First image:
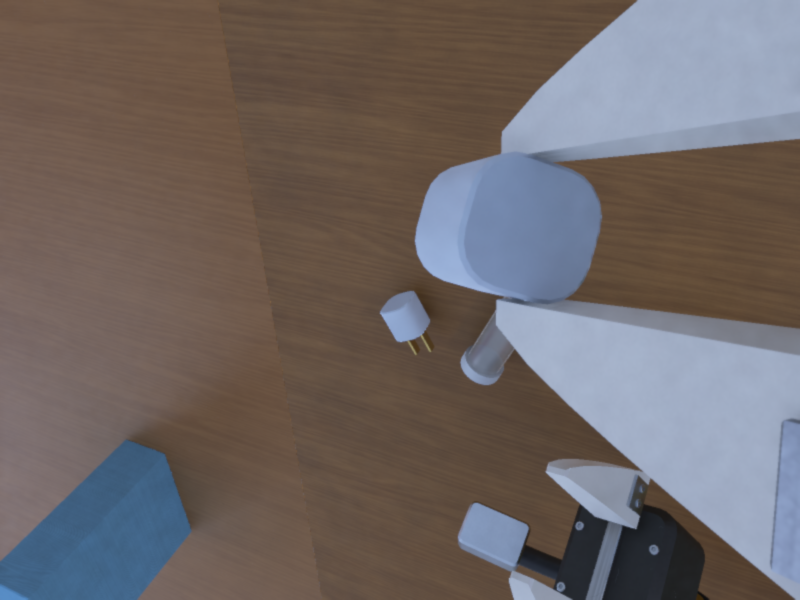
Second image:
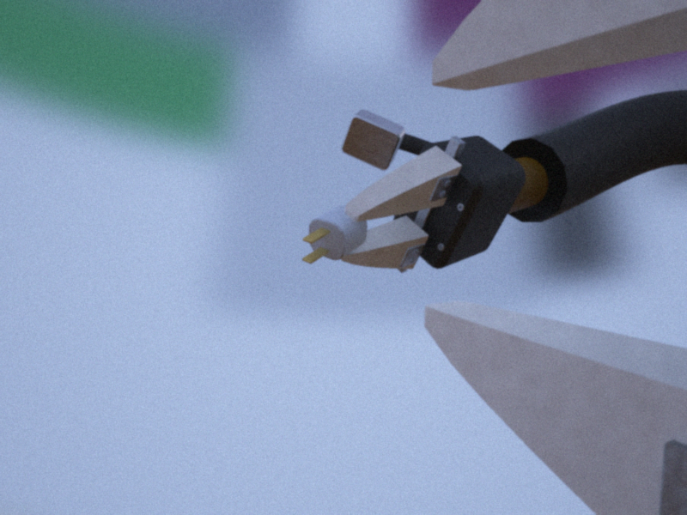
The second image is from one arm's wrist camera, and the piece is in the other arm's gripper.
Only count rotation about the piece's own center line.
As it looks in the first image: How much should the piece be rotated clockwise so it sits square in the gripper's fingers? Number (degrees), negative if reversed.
-16
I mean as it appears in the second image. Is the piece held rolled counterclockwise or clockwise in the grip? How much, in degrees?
16° counterclockwise
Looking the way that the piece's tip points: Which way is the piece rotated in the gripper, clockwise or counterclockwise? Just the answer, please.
clockwise
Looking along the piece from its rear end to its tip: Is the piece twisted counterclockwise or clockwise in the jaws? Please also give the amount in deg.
16° clockwise
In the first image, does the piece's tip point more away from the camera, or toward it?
away
